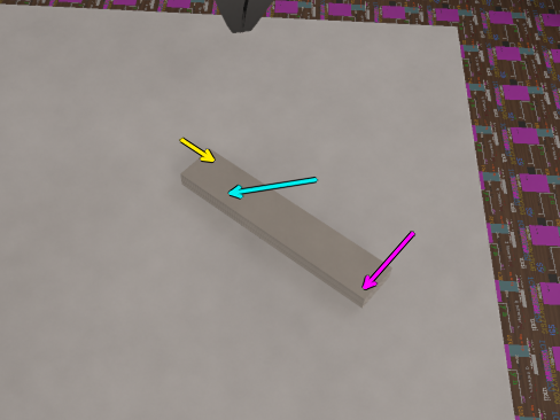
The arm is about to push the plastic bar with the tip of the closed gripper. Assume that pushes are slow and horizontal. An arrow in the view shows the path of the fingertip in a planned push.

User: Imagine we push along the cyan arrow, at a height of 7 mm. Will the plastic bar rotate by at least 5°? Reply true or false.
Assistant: true
